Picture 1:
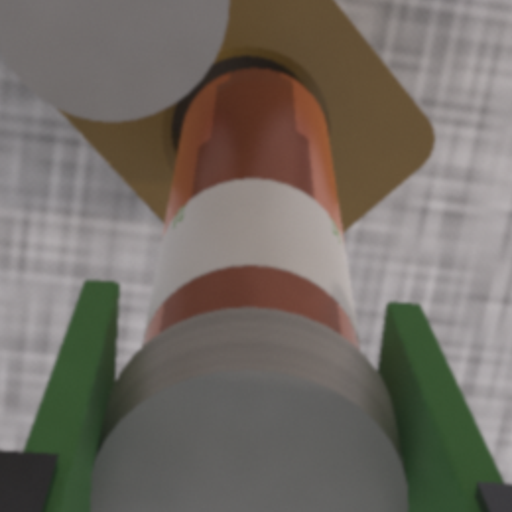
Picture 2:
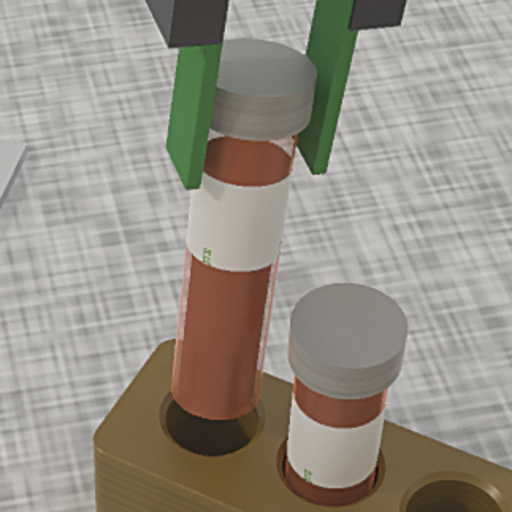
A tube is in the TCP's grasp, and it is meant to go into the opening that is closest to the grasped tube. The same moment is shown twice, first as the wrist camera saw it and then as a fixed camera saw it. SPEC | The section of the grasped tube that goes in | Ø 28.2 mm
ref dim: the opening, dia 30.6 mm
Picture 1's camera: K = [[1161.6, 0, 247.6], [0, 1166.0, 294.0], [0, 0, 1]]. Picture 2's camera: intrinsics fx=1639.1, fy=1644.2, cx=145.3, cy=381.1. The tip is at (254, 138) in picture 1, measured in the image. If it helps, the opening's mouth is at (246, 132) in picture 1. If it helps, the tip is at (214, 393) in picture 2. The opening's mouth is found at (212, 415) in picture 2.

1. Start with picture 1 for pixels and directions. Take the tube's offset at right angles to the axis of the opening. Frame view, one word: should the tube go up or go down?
down

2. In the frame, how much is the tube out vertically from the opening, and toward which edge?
1.4 mm, toward the top edge

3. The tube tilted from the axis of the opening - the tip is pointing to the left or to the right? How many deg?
8° right

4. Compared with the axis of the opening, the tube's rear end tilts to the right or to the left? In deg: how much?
8° left
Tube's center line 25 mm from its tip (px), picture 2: (222, 331)
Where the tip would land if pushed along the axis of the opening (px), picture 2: (213, 418)
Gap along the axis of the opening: 12.2 mm

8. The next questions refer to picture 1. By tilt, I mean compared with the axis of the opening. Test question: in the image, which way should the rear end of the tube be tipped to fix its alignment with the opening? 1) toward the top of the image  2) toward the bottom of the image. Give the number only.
1

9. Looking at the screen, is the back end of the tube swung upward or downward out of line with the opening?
downward
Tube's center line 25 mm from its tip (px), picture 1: (253, 186)
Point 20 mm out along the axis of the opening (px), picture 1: (259, 154)
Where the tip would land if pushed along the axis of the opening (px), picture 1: (247, 125)
